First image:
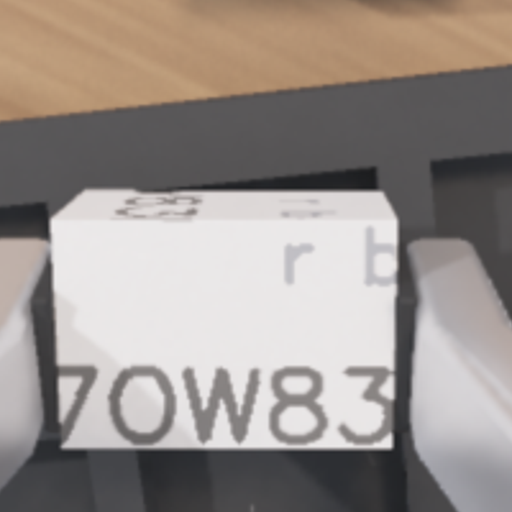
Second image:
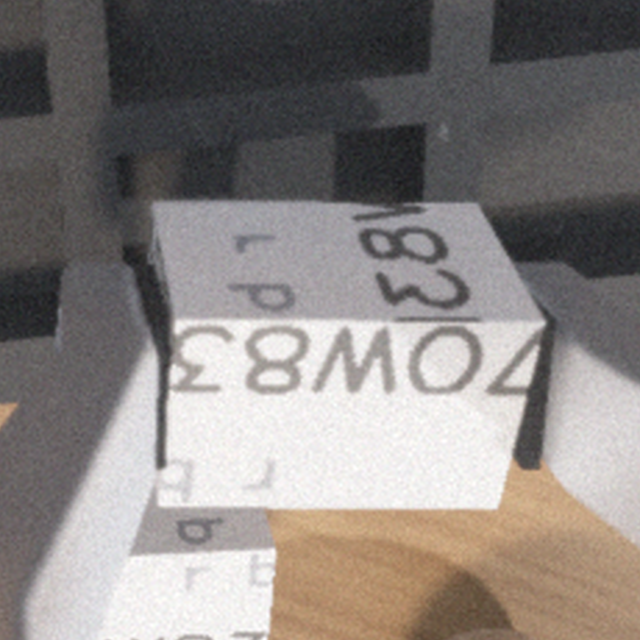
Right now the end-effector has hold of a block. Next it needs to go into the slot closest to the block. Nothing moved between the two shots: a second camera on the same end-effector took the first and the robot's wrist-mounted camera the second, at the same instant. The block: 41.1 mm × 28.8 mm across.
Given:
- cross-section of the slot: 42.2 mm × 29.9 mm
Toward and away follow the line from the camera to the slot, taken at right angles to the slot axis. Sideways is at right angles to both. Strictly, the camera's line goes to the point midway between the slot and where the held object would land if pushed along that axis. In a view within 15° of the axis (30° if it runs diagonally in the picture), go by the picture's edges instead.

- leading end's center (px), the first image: (234,292)
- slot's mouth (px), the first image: (248,278)
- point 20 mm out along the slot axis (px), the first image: (238,310)
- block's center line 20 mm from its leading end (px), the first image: (226,330)
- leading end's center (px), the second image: (301,292)
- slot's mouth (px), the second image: (271,229)
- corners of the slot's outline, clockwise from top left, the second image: (115,156), (427,122), (417,297), (128,328)
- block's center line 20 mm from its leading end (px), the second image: (337,399)
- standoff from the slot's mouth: 12.9 mm
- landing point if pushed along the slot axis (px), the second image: (278,234)
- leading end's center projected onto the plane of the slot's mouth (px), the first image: (241,272)
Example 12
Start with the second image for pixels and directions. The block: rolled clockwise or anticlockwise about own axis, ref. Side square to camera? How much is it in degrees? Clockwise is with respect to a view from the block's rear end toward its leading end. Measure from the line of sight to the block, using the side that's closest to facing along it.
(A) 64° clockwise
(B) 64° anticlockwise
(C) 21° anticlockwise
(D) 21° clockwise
D
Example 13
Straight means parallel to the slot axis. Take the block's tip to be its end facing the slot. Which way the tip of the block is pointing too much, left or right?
It points too much to the right.
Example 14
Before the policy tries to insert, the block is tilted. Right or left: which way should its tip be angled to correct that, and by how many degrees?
Left, 2 degrees
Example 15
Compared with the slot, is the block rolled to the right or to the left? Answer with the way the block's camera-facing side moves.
right
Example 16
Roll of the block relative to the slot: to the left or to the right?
right
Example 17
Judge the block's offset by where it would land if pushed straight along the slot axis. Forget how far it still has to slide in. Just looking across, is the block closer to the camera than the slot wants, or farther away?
farther away
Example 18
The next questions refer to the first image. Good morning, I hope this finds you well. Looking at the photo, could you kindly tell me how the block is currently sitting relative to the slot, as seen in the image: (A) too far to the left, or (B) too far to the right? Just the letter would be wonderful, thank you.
A
